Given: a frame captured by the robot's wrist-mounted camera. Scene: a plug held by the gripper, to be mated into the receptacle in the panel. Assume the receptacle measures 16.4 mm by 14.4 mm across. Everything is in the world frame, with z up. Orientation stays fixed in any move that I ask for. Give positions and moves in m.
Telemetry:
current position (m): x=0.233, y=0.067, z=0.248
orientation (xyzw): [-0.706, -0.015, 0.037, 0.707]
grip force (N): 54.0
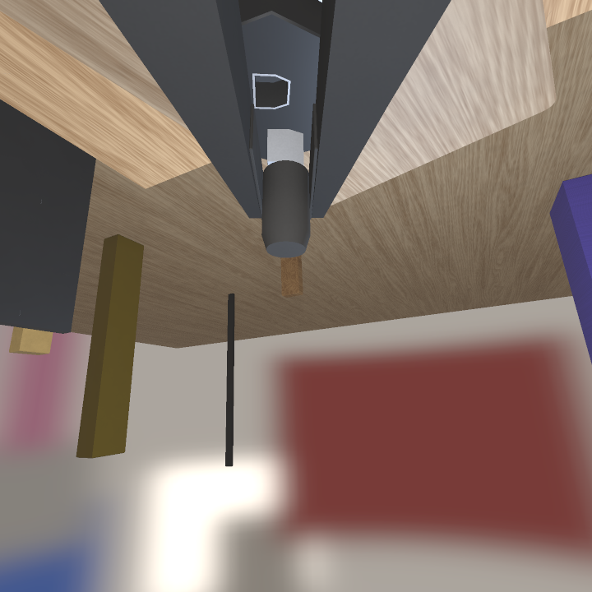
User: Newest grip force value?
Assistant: 54.0 N

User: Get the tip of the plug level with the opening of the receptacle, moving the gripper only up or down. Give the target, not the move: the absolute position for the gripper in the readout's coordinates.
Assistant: x=0.233, y=0.067, z=0.218
